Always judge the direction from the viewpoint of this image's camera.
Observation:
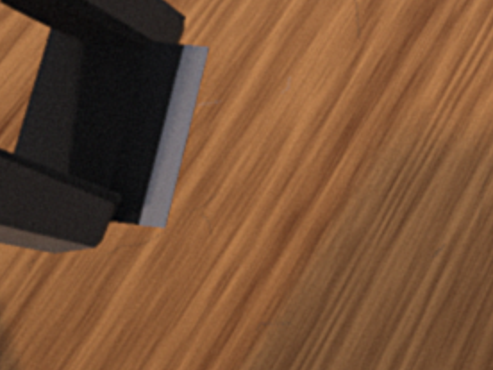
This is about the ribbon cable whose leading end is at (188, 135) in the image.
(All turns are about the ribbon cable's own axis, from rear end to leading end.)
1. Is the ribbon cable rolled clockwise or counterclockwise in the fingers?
Counterclockwise
